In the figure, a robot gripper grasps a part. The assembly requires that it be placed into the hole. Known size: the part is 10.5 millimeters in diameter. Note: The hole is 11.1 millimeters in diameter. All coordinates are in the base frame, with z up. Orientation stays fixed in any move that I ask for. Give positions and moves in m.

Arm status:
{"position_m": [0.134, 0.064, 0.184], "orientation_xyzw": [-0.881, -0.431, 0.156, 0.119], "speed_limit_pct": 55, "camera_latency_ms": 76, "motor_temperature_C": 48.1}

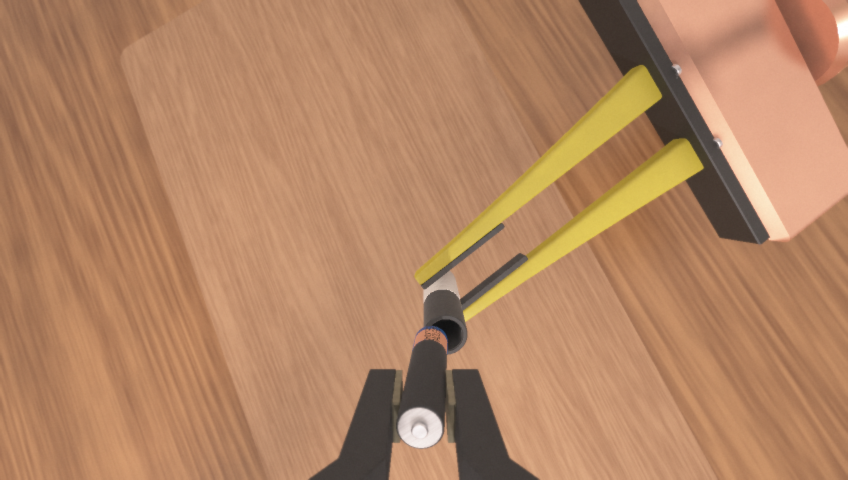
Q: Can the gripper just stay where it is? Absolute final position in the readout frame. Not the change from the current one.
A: [0.134, 0.064, 0.184]
